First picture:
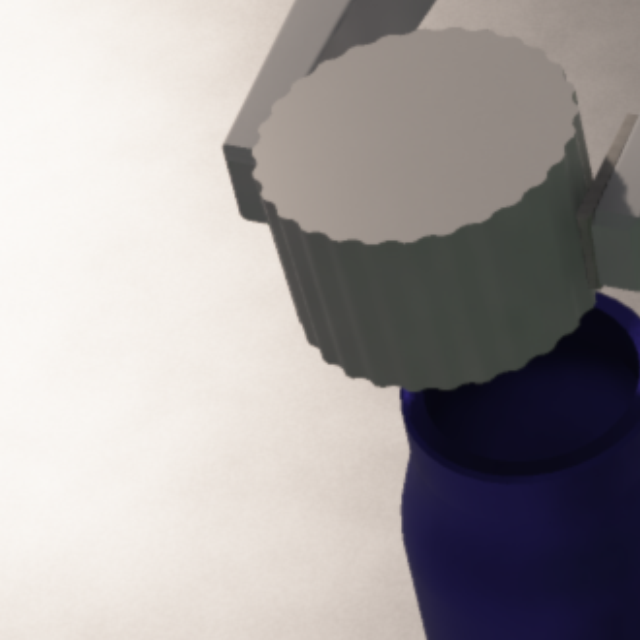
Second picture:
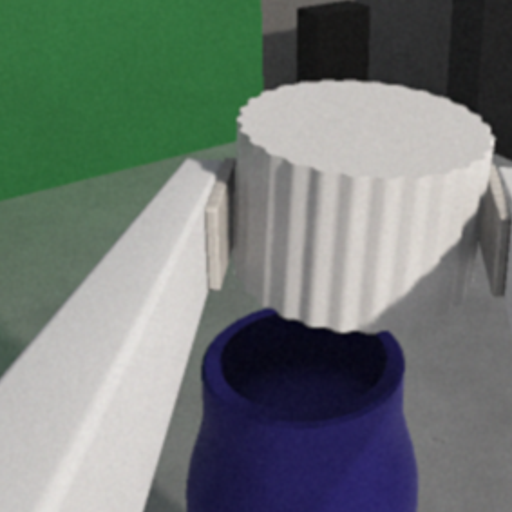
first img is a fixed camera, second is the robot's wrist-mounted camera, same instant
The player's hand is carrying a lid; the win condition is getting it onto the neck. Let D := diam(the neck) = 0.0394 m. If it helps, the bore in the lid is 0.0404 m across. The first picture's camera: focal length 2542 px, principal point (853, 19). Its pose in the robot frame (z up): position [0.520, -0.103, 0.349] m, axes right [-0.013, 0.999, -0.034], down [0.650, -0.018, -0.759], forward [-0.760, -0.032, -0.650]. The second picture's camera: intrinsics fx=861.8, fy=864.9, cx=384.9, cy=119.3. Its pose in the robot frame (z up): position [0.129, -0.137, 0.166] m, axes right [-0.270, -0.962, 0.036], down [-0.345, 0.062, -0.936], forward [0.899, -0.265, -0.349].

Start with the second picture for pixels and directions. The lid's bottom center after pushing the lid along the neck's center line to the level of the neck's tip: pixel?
(351, 353)

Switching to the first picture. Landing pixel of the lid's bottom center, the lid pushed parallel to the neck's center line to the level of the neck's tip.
(471, 371)

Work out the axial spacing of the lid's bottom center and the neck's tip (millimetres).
20.5

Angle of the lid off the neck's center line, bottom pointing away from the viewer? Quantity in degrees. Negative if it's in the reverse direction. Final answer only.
-2.5

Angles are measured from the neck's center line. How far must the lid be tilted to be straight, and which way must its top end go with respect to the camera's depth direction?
2.5 degrees, top end toward the camera

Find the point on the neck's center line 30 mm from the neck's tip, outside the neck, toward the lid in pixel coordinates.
(507, 234)

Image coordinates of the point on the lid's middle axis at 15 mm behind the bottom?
(433, 199)

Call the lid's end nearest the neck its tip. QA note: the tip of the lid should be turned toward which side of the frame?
Left

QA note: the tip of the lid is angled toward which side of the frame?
Right

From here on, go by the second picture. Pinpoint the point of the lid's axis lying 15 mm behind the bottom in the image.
(360, 189)

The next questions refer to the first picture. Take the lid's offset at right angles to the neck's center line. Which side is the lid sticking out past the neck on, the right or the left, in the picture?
left

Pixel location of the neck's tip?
(531, 376)

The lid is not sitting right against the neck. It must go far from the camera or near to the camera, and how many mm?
Near to the camera, by 3.5 mm.

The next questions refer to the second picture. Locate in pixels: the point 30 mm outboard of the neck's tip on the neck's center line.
(304, 217)

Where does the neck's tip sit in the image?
(304, 356)

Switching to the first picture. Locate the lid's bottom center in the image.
(453, 275)

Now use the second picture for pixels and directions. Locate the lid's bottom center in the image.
(353, 261)

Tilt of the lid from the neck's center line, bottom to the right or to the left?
left

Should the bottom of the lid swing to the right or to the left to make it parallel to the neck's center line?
right

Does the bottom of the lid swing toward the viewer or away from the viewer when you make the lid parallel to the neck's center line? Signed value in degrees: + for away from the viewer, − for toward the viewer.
-1.1
